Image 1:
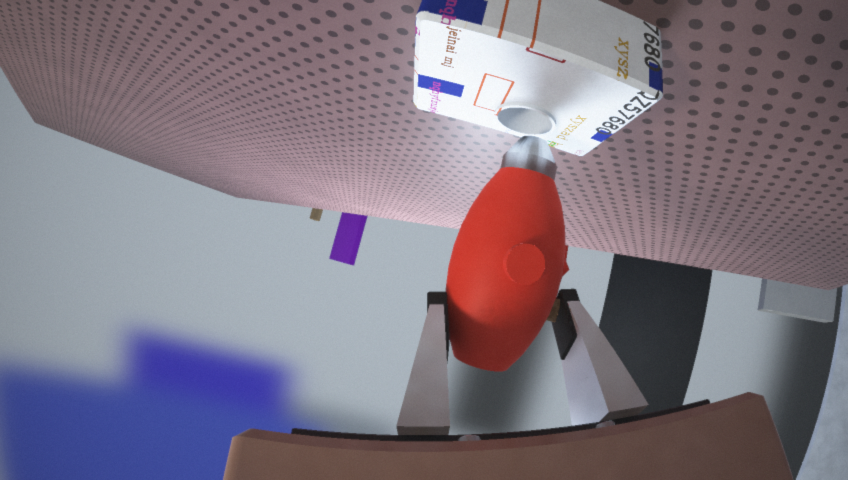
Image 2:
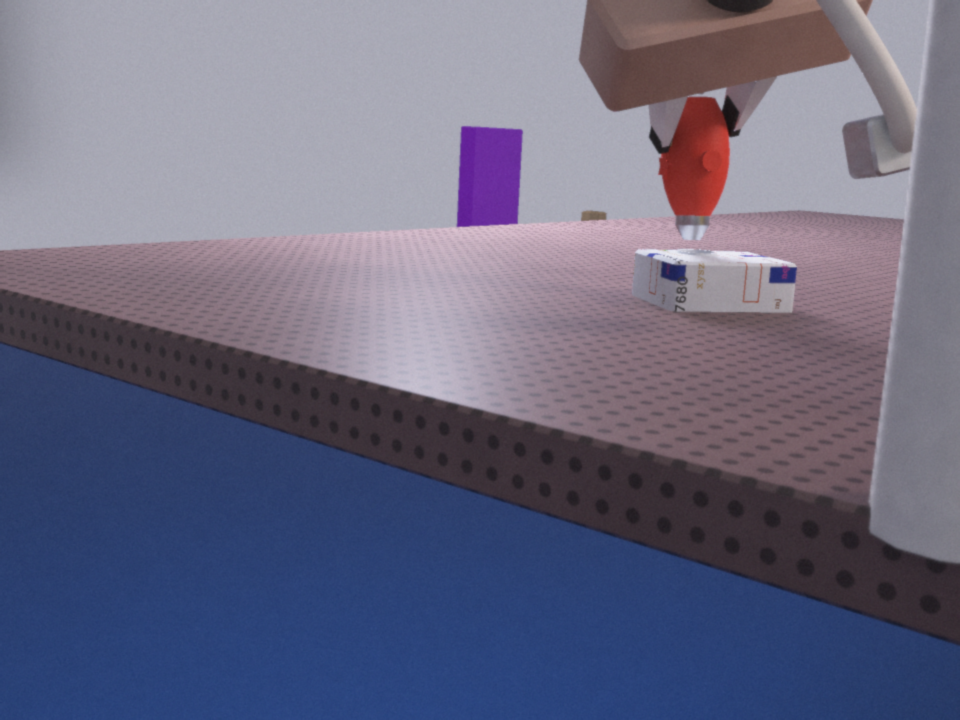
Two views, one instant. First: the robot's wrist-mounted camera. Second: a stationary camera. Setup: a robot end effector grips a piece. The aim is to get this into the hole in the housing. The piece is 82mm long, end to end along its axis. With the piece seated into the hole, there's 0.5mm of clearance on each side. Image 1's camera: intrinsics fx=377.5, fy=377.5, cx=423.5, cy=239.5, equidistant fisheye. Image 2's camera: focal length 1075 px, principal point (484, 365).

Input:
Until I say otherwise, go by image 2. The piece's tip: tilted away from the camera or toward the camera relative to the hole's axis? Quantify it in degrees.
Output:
toward, 4°
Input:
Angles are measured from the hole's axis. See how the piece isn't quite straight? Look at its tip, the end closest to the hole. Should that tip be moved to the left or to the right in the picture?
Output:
Left
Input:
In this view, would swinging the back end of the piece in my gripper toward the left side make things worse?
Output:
Yes
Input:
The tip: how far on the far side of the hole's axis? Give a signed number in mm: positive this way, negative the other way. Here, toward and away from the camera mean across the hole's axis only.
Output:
-2.8
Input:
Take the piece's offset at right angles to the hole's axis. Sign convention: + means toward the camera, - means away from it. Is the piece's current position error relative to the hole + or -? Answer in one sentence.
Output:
The error is +.
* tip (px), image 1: (534, 140)
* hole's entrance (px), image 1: (524, 121)
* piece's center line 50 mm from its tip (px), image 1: (504, 274)
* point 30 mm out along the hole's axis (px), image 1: (509, 196)
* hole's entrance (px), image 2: (697, 251)
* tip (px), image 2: (691, 239)
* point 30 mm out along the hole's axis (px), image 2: (701, 200)
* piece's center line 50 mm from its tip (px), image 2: (695, 154)
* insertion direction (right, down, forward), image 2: [-0.05, 0.98, 0.21]
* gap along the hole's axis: 6.8 mm
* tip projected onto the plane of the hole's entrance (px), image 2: (690, 251)
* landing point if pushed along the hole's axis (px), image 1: (537, 124)
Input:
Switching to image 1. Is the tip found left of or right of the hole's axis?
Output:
right
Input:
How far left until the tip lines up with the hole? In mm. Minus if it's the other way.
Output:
4.8
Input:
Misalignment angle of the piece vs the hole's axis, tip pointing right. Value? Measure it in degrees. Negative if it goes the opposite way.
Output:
1
